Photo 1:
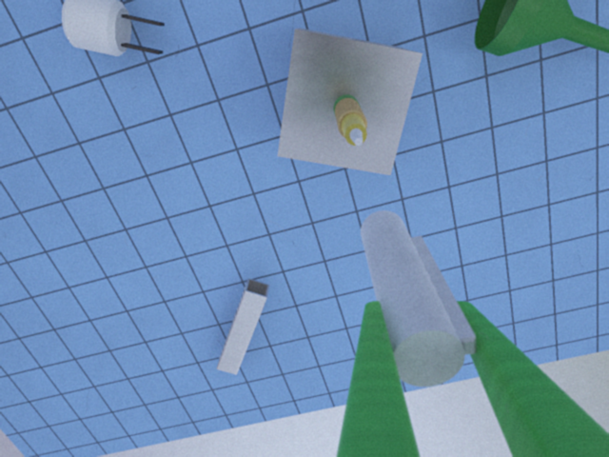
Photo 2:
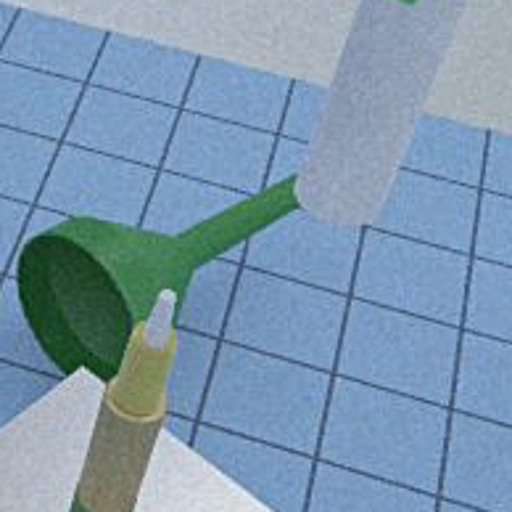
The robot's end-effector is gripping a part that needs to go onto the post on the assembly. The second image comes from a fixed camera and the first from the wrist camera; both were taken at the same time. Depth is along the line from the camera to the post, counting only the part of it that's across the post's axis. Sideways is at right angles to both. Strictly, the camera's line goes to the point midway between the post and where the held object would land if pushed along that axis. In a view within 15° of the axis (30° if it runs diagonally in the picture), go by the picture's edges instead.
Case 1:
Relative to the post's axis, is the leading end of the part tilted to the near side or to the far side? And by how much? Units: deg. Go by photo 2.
Near side, 1 degree
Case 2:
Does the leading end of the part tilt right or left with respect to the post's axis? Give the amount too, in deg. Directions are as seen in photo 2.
Right, 1 degree
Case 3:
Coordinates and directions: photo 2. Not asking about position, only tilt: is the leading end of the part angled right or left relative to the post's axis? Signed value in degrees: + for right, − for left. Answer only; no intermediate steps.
1
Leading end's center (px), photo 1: [382, 230]
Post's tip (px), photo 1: [358, 142]
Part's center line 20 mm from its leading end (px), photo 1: [395, 268]
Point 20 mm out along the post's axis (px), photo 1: [365, 161]
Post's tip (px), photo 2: [167, 295]
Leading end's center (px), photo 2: [337, 198]
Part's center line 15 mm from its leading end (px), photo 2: [371, 109]
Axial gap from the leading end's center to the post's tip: 27 mm
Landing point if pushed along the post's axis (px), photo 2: [283, 330]
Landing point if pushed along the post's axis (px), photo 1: [370, 194]
